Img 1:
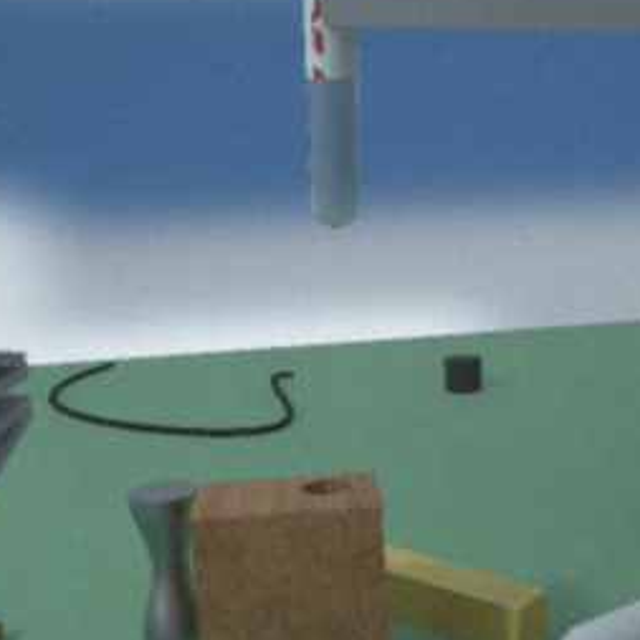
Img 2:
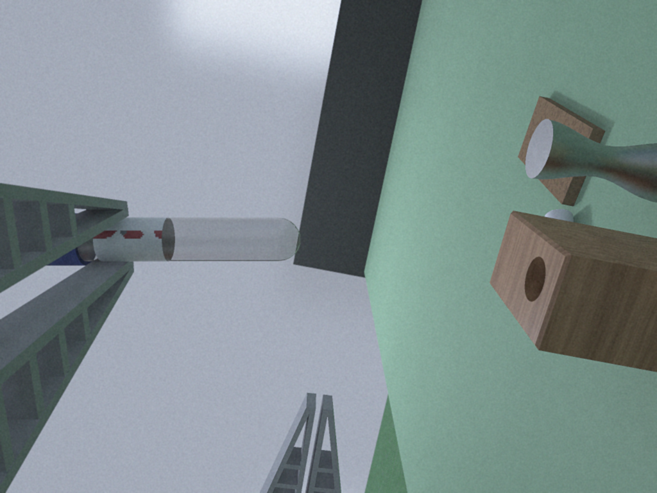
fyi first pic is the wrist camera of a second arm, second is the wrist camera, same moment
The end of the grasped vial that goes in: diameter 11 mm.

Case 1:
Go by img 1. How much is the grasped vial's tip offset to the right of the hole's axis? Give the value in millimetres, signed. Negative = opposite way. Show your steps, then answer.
Tip at (336, 226), hole at (326, 487)
Gap along the axis ≈ 63.6 mm
Pushed straight in, it lands at (351, 484)
Its miss has a component of 24.9 px to the right
Scale that way ≈ 4.01 px/mm
Offset = 24.9 / 4.01 = 6.2 mm
Answer: 6.2
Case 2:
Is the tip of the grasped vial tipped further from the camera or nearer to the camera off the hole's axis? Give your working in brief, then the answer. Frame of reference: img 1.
If it were straight, the grasped vial would be seen about 88° from end-on
It's seen about 77° from end-on
Its back end leans 88 - 77 = 11° nearer to the camera, so its tip points further from the camera
Answer: further
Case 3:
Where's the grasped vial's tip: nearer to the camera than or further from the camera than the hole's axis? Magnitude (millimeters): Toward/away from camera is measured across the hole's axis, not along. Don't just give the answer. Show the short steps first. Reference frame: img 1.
Img 1: tip at (336, 226), hole at (326, 487)
Img 2: tip at (300, 239), hole at (534, 279)
Let g be the gap along the axis, d the offset away from img 1's camera, and s the offset to the right in img 1
s ≈ 6.2 mm
In img 1 it looks 60.6 mm out along the axis: 0.95 g + 0.31 d = 60.6
In img 2 it looks 1.2 mm across the axis (down is positive): -0.95 d + 0.3 s = 1.2
Solving: g = 63.6 mm, d = 0.7 mm
Answer: further, 0.7 mm
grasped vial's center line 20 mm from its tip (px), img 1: (333, 138)
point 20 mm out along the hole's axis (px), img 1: (321, 409)
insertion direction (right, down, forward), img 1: [0.05, 0.97, 0.23]
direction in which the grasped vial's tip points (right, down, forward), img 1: [0.01, 0.92, 0.40]
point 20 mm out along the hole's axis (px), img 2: (462, 265)
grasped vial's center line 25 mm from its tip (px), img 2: (201, 239)
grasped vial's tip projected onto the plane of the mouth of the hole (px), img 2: (543, 285)
